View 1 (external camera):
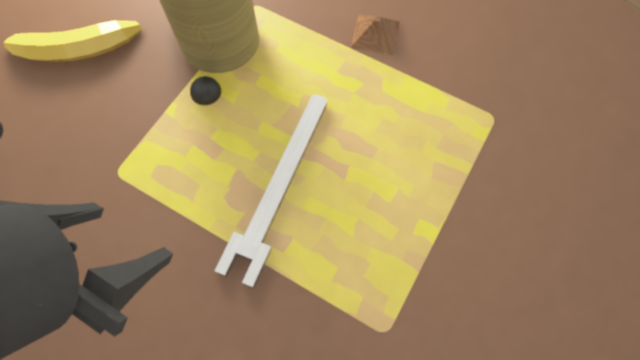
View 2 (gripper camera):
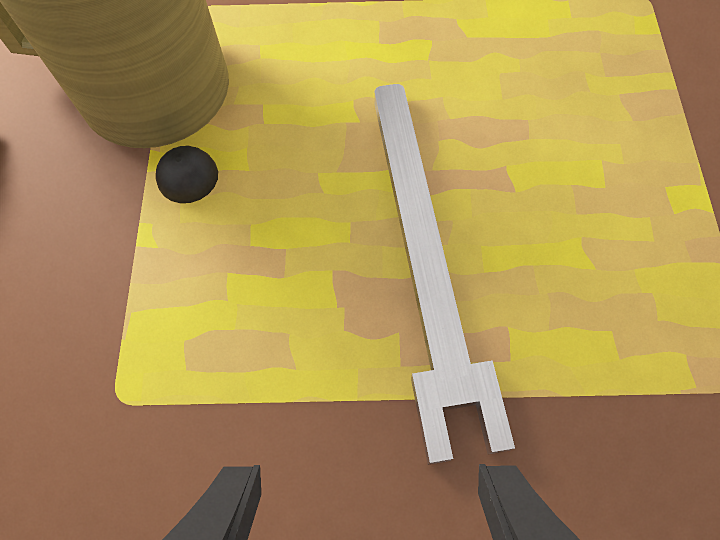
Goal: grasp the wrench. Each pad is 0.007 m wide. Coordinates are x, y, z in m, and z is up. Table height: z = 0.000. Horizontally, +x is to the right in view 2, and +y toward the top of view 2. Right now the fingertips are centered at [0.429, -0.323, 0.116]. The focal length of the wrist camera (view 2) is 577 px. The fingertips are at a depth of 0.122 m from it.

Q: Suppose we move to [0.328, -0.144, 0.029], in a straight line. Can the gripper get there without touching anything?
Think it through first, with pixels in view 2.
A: Path of the gripper's tip: [369, 478] to [154, 89]
Height above the table: 0.116 m to 0.029 m
After 0.206 m, a finger hits the mug at [110, 97].
Answer: No.
